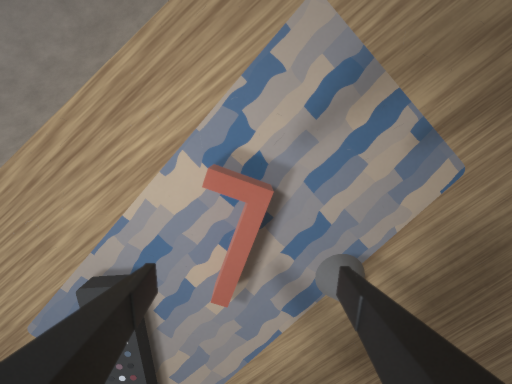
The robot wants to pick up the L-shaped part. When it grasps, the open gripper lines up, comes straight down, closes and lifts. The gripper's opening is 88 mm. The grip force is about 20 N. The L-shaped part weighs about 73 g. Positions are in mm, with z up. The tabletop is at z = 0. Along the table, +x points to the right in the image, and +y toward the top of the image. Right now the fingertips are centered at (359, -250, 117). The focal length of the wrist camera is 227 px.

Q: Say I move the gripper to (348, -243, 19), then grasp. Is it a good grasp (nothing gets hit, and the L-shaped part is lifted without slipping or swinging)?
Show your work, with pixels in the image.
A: Open fingertips: (187, 204) and (285, 207)
Their height above the table: 19 mm
Way in: clear.
The fingers overlap it by 10 mm from their tips.
Width at the pads: 19 mm
Once gripped, the pads press on it about 5° from head-on.
Weight: about 73 g
Center of mass: (238, 228), 29 mm horizontally from the middle of where it's gripped
The pads can hold that.
Answer: Yes

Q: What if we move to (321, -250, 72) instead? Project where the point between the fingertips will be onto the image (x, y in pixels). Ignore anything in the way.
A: (192, 239)

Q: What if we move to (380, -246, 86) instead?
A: (282, 243)
